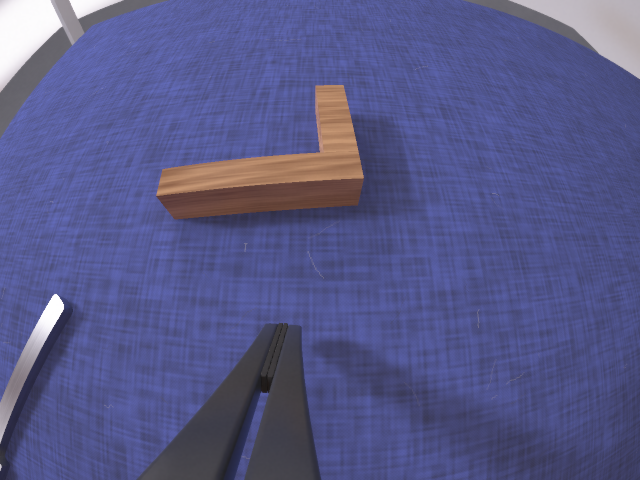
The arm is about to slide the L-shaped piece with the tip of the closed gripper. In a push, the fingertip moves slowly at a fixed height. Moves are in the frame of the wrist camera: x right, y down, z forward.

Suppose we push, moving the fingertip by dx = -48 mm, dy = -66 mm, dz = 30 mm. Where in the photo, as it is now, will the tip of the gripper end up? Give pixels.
[199, 179]

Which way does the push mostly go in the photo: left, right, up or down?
up

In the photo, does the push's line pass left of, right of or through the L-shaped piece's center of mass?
Left of it

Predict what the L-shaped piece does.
It slides, and turns clockwise by about 15° (seen from above).

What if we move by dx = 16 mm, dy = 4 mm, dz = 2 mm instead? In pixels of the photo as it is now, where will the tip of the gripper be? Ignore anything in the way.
[323, 338]

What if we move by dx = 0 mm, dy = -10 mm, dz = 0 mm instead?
[283, 306]

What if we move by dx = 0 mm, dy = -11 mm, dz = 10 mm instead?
[285, 298]
